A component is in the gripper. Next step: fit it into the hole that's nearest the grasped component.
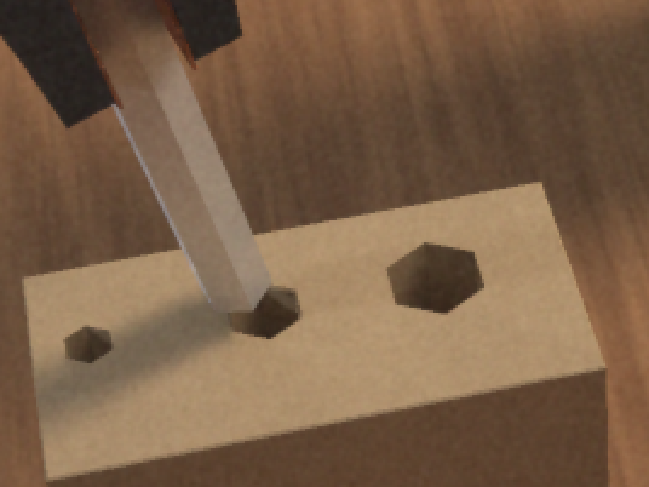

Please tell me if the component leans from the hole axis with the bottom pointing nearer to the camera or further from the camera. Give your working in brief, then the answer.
If it were straight, the component would be seen about 45° from end-on
It's seen about 31° from end-on
Its back end leans 45 - 31 = 14° nearer to the camera, so its bottom points further from the camera
So: further

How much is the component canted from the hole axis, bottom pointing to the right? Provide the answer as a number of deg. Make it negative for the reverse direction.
6

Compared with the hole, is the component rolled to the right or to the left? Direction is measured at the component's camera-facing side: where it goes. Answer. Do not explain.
right

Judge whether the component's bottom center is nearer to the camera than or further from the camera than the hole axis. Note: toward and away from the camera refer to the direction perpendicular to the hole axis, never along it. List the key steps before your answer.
Bottom at [236, 284], hole at [264, 310]
Gap along the axis ≈ 4.9 mm
Pushed straight in, it lands at [240, 306]
Its miss has a component of 8.2 px further from the camera
Scale that way ≈ 4.61 px/mm
Offset = 8.2 / 4.61 = 1.8 mm
So: further

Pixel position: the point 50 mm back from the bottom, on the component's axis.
[156, 107]

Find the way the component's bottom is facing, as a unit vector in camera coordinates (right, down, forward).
[0.04, 0.43, 0.90]

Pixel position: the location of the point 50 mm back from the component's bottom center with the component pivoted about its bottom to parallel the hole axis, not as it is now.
[185, 29]

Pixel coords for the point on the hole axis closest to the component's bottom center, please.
[260, 288]
